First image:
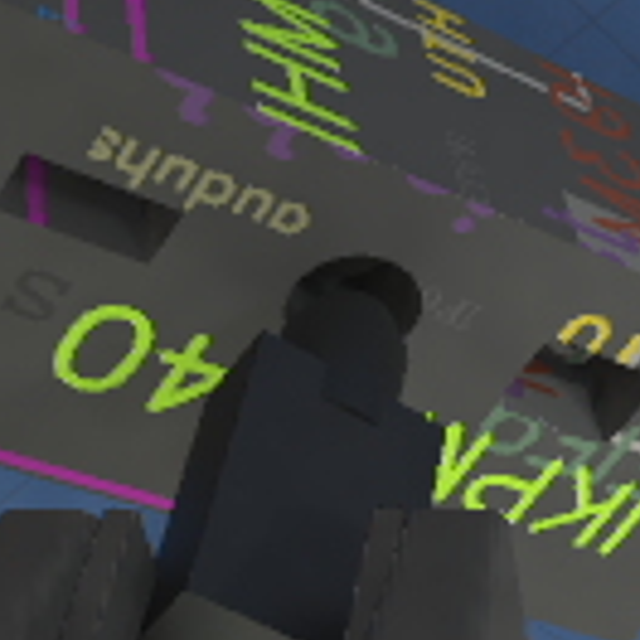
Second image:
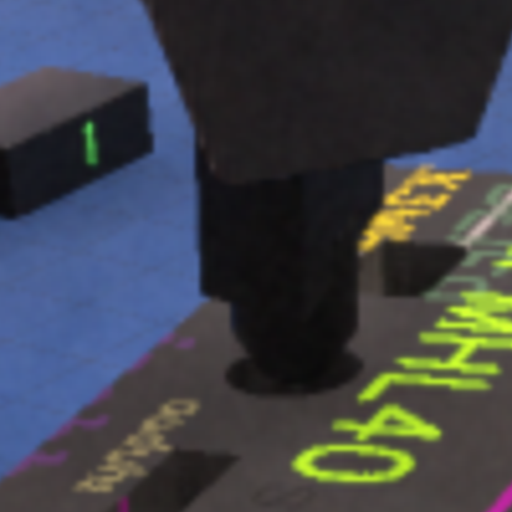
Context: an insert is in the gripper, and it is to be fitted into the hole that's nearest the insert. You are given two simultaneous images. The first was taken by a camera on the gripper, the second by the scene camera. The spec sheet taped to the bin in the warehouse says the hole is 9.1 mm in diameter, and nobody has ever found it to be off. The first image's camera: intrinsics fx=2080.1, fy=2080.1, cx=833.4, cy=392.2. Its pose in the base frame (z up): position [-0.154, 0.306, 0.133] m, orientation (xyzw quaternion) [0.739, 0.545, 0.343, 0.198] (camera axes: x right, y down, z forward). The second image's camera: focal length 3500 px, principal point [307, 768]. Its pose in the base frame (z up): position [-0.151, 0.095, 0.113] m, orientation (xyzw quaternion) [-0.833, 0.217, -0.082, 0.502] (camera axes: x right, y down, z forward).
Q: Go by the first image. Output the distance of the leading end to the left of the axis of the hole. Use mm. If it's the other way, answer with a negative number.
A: 0.3

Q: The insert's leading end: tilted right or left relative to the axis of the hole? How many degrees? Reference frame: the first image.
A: Right, 17°
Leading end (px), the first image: [351, 319]
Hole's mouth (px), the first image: [354, 308]
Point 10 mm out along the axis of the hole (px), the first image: [374, 409]
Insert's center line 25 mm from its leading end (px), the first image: [278, 607]
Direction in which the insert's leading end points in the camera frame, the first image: [0.00, -0.69, 0.72]
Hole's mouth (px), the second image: [294, 370]
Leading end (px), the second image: [294, 358]
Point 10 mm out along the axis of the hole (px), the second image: [281, 225]
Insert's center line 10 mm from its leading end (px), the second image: [293, 234]
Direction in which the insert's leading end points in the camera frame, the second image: [0.01, 0.70, 0.71]
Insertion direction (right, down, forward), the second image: [0.08, 0.87, 0.48]
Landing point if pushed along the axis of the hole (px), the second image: [296, 371]
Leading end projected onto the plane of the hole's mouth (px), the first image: [349, 310]

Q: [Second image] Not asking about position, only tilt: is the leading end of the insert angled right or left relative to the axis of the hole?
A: Left

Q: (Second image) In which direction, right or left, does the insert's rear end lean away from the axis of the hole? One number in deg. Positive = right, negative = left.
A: 3
